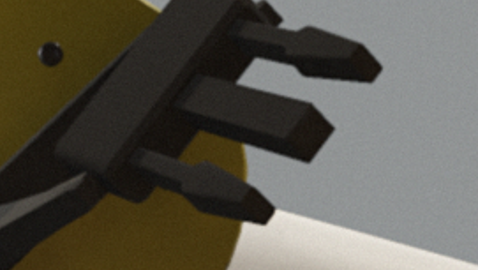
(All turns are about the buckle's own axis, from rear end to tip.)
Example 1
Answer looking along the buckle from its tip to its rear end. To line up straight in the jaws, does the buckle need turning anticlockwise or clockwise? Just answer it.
Clockwise
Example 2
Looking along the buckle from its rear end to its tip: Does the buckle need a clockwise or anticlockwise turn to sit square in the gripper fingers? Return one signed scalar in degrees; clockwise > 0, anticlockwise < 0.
-8
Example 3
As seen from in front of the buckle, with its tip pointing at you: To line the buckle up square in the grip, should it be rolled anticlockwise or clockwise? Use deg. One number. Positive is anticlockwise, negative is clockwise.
-8
